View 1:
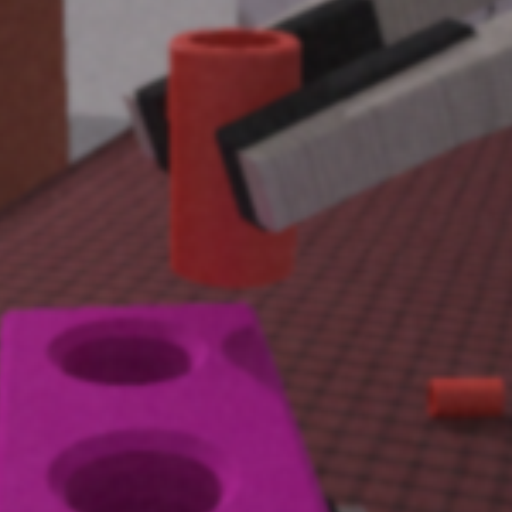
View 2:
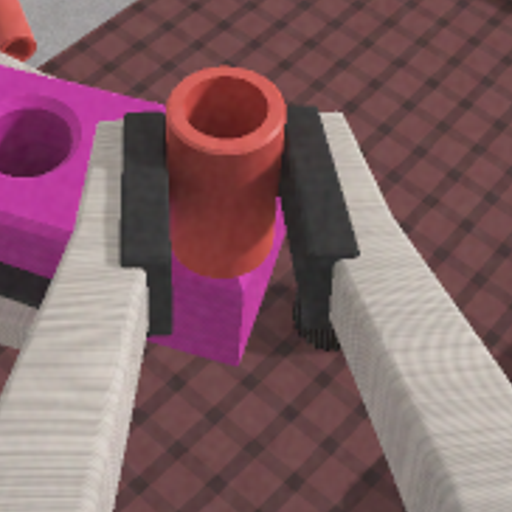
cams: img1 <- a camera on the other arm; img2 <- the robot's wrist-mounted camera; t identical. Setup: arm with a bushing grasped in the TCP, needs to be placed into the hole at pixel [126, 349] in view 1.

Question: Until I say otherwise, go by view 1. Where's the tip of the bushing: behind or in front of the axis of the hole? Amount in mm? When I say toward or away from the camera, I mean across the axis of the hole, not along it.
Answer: Behind, 11.3 mm
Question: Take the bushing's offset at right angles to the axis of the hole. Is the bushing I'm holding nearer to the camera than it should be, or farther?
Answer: It's farther than it should be.
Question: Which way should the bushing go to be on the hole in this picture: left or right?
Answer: left
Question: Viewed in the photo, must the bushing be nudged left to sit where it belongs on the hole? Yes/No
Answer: Yes
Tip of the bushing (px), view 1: (232, 264)
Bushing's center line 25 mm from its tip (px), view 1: (234, 72)
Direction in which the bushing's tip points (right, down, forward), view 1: [0.05, 0.89, 0.45]
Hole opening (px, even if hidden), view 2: (189, 178)
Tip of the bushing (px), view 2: (221, 235)
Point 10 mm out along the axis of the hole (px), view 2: (189, 139)
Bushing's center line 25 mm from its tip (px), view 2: (225, 127)
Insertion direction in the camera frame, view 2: [0.05, 0.74, 0.68]
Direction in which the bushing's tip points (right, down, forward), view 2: [0.05, 0.74, 0.68]
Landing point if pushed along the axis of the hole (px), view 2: (220, 260)
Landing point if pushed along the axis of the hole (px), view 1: (231, 314)
